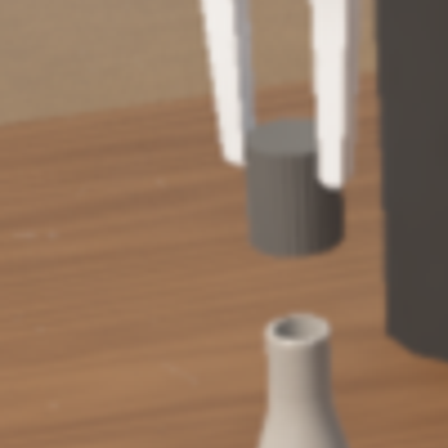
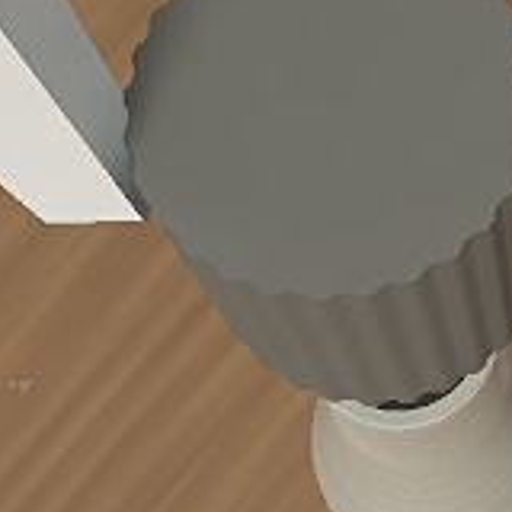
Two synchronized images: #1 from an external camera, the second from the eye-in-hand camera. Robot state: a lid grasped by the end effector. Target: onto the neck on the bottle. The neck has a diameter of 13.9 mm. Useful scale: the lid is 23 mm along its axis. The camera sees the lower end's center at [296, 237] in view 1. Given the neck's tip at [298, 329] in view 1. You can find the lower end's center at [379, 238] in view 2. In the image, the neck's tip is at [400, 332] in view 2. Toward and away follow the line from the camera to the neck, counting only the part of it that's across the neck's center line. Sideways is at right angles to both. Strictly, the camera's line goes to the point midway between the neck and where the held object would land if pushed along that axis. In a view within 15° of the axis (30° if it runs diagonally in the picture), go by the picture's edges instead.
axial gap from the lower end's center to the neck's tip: 21.7 mm
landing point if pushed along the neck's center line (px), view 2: [412, 331]
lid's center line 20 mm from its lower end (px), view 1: [292, 149]
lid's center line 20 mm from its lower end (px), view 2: [338, 119]
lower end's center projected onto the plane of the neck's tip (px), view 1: [301, 329]
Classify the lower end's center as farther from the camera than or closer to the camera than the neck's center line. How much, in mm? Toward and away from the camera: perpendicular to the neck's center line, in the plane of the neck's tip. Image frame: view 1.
closer, 0.5 mm
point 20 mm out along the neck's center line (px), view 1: [293, 244]
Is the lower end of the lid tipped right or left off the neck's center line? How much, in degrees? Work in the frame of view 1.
0°
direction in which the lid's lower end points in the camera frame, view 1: [0.07, 0.83, 0.56]
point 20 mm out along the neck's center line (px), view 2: [368, 248]
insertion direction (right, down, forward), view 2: [0.00, 0.35, 0.94]
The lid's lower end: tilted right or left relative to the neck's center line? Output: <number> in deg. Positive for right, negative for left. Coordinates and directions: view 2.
0
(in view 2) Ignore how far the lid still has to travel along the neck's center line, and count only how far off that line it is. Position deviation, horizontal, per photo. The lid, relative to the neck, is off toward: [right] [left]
Right
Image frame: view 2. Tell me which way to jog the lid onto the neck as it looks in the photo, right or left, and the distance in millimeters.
Left, 0.8 millimeters
